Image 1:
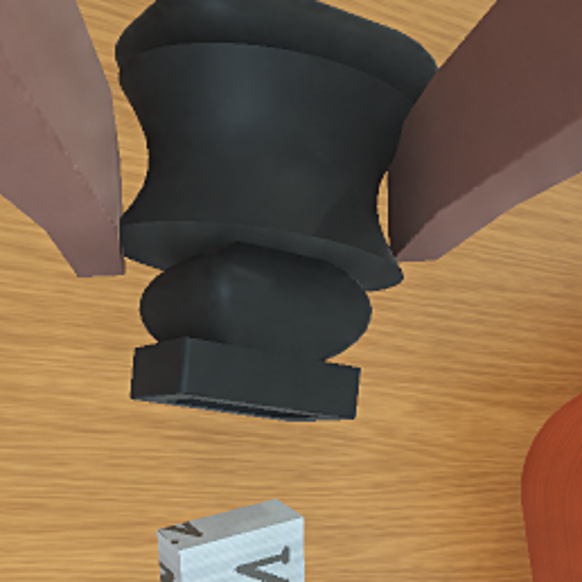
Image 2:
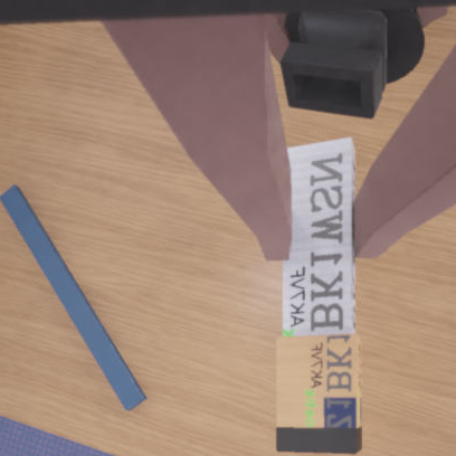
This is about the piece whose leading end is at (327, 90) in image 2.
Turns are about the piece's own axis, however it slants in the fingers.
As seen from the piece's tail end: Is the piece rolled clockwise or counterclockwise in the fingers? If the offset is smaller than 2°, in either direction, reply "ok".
Counterclockwise
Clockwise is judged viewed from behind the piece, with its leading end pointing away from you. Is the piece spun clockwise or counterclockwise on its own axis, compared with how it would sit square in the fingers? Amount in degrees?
Counterclockwise, 27°
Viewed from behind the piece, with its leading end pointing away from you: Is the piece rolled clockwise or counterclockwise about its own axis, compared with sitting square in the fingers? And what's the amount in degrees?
Counterclockwise, 27°
